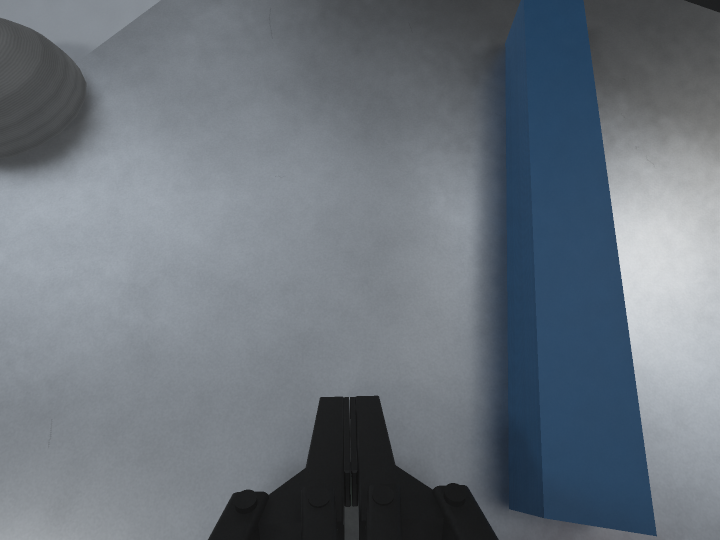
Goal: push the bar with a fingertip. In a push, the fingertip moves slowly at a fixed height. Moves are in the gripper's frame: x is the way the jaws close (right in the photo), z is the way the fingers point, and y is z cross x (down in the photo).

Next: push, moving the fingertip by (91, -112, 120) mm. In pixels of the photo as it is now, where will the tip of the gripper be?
(539, 39)

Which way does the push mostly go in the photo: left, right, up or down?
up

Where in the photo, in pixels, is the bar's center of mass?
(553, 201)

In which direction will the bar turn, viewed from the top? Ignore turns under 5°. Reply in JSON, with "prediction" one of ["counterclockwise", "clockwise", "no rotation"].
{"prediction": "clockwise"}
